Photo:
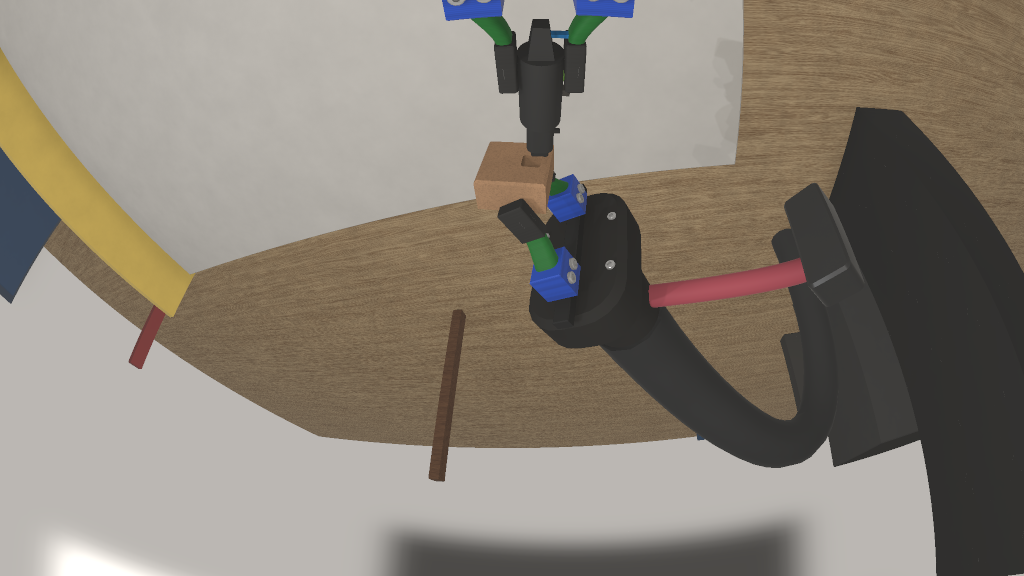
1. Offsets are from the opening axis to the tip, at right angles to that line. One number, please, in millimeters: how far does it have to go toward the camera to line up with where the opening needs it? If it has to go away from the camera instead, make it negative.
+2.7 mm
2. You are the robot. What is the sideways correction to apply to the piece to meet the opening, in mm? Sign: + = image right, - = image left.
-3.7 mm
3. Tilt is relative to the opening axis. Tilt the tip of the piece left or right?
Right
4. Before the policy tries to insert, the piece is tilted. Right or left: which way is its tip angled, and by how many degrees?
Left, 2 degrees
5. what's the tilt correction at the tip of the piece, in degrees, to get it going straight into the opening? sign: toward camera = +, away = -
+12°
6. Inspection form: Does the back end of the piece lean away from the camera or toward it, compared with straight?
The back end leans 12° toward the camera.
